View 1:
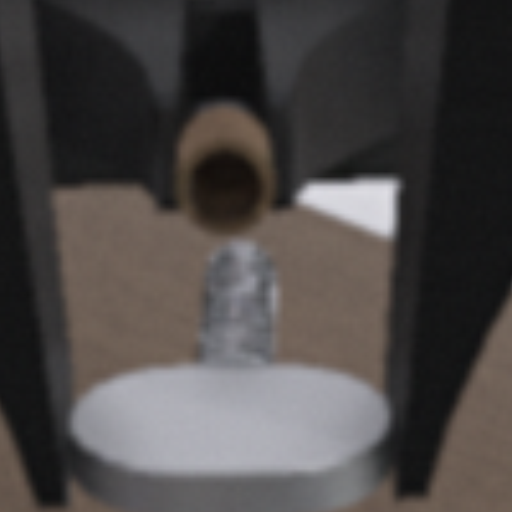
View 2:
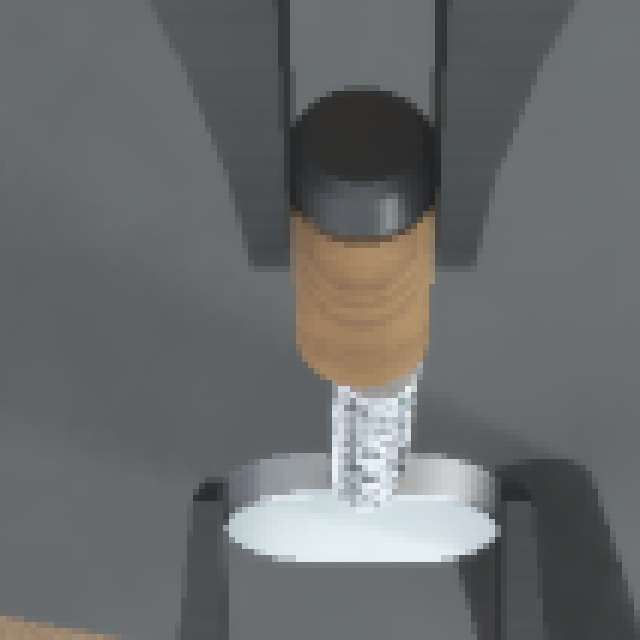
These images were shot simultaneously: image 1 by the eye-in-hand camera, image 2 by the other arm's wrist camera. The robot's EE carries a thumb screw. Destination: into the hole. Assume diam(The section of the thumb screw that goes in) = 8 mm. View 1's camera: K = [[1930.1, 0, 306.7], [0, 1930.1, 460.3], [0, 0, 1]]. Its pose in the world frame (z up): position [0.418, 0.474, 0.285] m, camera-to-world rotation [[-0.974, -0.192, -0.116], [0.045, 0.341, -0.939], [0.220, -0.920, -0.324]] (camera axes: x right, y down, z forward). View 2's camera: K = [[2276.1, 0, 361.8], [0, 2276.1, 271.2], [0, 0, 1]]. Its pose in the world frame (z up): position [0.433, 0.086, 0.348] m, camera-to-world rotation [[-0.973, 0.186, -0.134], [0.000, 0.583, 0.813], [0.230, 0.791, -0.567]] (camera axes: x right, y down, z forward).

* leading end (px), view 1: [240, 273]
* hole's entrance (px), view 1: [225, 187]
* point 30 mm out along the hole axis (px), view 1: [226, 248]
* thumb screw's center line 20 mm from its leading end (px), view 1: [236, 352]
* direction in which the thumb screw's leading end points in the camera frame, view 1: [-0.01, -0.48, 0.87]
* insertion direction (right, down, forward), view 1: [-0.04, -0.34, 0.94]
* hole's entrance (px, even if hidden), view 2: [362, 333]
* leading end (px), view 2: [377, 366]
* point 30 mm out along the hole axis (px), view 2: [362, 504]
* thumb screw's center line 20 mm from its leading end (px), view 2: [369, 446]
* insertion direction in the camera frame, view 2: [0.00, -0.58, -0.81]
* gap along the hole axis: 1.52 cm
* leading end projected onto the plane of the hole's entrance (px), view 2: [378, 272]
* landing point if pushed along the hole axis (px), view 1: [239, 241]
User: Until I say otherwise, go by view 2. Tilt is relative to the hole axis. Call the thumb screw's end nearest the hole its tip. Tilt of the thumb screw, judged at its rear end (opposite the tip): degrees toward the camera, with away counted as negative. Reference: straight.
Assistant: -9°
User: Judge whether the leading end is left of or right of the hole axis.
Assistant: right
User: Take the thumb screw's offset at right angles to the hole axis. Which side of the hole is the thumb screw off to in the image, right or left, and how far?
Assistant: Right, 1.4 mm
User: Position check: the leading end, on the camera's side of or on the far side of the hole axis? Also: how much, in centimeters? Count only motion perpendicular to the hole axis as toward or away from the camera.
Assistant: far side, 0.65 cm
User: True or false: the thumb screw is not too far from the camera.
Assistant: False
